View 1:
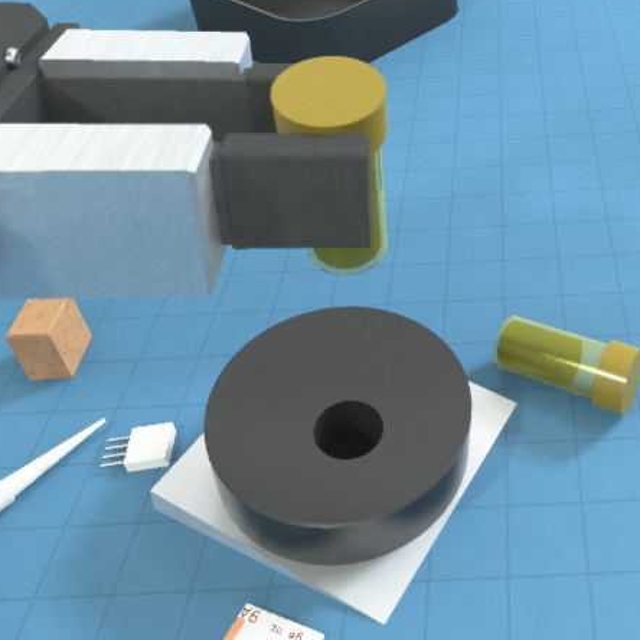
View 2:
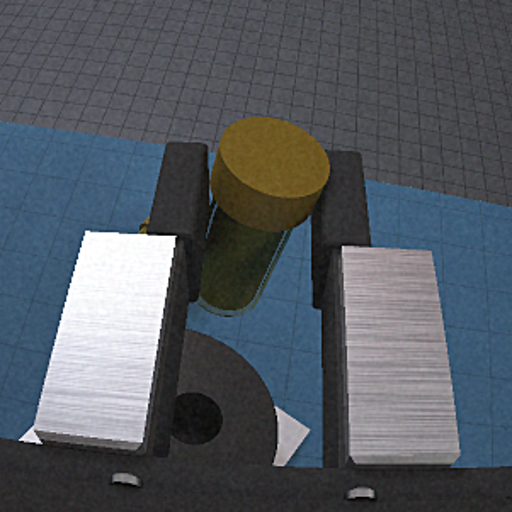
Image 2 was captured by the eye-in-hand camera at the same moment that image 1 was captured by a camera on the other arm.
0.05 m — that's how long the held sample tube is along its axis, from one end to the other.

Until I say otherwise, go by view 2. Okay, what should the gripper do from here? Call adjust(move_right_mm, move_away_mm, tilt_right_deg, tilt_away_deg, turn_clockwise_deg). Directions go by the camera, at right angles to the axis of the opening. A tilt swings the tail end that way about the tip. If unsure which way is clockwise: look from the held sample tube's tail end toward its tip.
adjust(0.4, -3.8, -5, 1, 0)
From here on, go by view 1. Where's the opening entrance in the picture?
(348, 429)
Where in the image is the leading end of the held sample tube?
(347, 247)
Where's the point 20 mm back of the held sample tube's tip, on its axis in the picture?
(341, 191)
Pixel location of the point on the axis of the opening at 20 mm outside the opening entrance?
(345, 390)
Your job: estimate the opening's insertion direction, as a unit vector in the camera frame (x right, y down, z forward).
[-0.07, 0.75, 0.66]
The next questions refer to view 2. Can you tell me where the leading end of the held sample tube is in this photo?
(224, 287)
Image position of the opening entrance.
(193, 418)
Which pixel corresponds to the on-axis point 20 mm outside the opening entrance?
(199, 395)
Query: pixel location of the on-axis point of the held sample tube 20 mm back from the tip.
(241, 241)
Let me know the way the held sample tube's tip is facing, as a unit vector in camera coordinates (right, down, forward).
[-0.23, 0.62, 0.75]
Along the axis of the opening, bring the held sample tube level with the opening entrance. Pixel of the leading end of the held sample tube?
(194, 408)
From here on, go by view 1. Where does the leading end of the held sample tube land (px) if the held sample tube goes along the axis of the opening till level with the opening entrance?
(361, 428)
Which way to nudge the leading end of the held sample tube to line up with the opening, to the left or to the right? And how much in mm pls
4 mm left
